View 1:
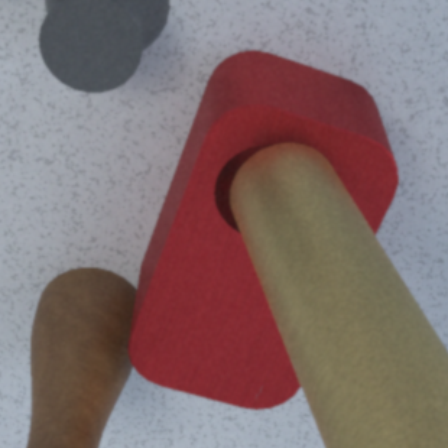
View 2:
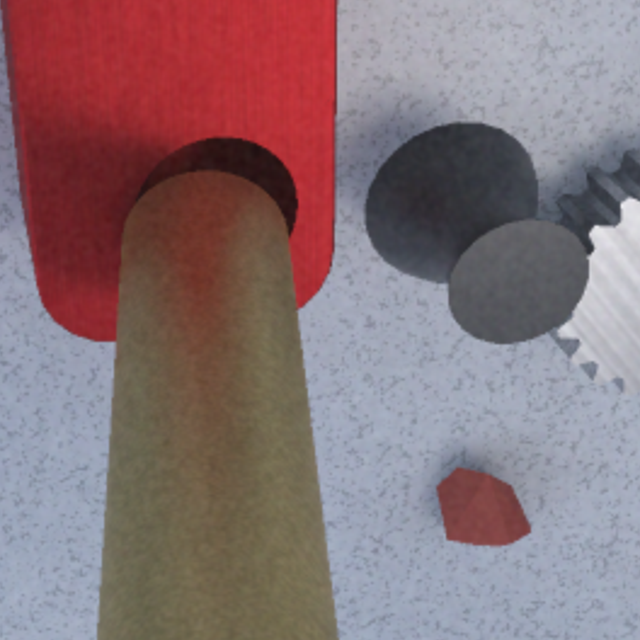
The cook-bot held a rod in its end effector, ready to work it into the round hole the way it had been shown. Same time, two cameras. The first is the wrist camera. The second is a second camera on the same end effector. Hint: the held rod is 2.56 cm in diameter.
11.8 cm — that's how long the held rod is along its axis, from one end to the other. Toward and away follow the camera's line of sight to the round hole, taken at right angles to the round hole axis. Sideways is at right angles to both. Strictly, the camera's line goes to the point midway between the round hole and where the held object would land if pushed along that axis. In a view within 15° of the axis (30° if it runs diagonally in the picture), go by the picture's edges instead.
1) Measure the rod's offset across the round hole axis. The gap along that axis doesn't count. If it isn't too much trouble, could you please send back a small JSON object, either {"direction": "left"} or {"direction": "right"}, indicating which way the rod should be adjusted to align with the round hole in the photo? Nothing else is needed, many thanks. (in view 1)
{"direction": "left"}

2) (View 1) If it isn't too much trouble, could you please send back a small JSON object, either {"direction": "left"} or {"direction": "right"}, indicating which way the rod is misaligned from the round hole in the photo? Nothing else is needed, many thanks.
{"direction": "right"}

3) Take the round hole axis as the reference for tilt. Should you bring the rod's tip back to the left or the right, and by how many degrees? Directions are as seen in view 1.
The right, 11°

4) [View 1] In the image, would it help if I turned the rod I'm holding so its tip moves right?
Yes

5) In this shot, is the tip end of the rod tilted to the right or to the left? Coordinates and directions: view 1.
It's tilted to the left.

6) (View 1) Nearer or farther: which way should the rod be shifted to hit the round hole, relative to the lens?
Farther

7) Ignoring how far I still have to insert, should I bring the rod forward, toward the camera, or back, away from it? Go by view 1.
I should bring it back.

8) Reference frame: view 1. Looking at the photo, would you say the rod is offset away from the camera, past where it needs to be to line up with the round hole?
No
